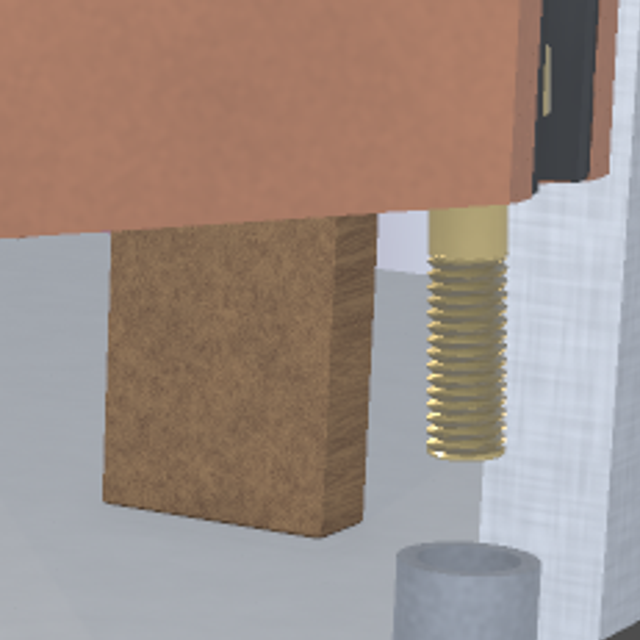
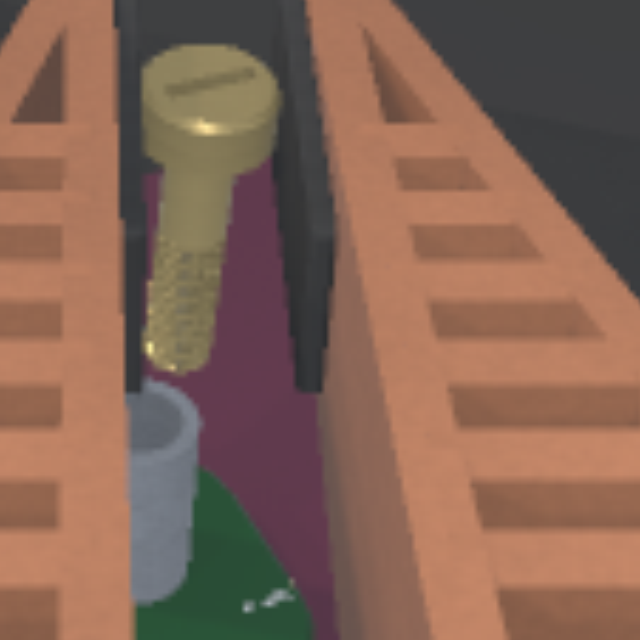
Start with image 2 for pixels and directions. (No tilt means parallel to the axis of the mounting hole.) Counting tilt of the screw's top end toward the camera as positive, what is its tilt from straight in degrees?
2°
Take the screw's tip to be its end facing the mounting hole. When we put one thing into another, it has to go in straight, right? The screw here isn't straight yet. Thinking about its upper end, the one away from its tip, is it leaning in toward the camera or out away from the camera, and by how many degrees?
In toward the camera, 2 degrees.
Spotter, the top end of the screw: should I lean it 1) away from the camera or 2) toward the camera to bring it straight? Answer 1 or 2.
1
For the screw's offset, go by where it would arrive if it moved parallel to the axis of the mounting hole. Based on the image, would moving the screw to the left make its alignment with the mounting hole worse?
No
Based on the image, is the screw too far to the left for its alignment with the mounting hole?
No
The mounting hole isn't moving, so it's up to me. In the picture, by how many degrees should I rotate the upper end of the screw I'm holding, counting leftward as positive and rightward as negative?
2°
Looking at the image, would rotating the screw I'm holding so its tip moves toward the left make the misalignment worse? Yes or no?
Yes
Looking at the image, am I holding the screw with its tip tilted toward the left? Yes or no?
Yes
